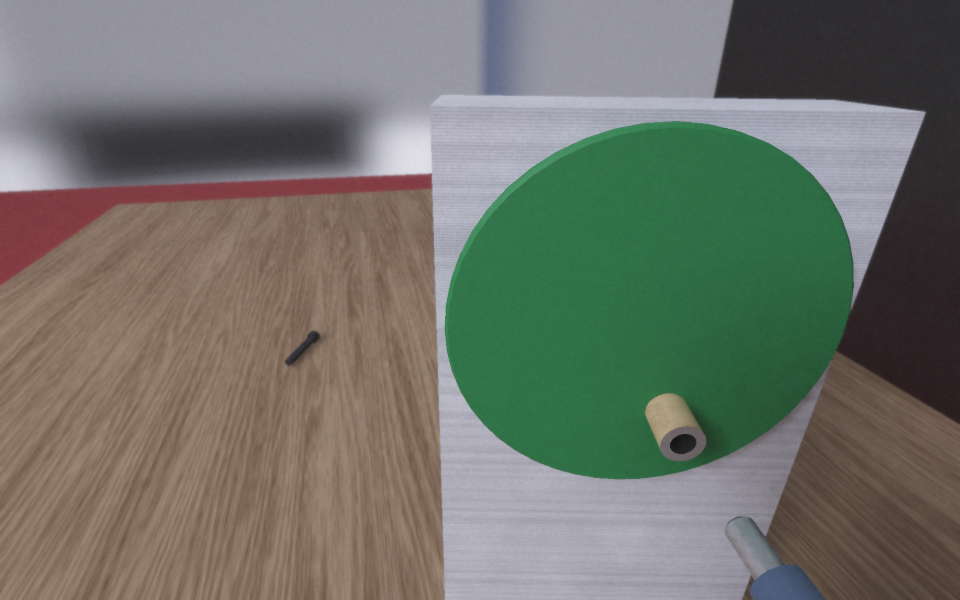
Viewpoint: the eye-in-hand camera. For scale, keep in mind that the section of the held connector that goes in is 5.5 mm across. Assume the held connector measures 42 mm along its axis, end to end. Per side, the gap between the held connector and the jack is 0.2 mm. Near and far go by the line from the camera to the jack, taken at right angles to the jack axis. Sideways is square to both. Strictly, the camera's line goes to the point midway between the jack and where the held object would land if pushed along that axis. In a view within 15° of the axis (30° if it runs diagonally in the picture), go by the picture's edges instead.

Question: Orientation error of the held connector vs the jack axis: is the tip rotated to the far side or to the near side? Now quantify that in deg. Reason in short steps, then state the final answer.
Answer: Tip at (736, 523)
10 mm back along its center line: (772, 576)
If it were straight, that would be at (764, 576)
The difference has a component of 4.3 px to the far side
At about 3.99 px/mm, that's 4.3 / 3.99 = 1.1 mm
Its tail end leans asin(1.1 / 10) = 6° that way, so its tip points to the near side
Final answer: Near side, 6°
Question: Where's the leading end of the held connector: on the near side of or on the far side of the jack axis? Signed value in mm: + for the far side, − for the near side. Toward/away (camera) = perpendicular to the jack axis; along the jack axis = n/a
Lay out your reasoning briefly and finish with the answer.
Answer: Tip at (736, 523), jack at (683, 444)
Gap along the axis ≈ 24.8 mm
Pushed straight in, it lands at (686, 430)
Its miss has a component of 11.6 px to the near side
Scale that way ≈ 3.4 px/mm
Offset = 11.6 / 3.4 = 3.4 mm
Final answer: -3.4
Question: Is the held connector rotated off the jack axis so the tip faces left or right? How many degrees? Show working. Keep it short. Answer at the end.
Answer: Tip at (736, 523)
10 mm back along its center line: (772, 576)
If it were straight, that would be at (764, 576)
The difference has a component of 7.3 px right
At about 6.52 px/mm, that's 7.3 / 6.52 = 1.1 mm
Its tail end leans asin(1.1 / 10) = 6° that way, so its tip points left
Final answer: Left, 6°
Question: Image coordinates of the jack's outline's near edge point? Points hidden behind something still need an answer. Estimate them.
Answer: (678, 435)
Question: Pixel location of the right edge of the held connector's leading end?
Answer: (746, 518)
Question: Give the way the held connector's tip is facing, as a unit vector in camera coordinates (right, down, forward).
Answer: [-0.14, -0.47, 0.87]
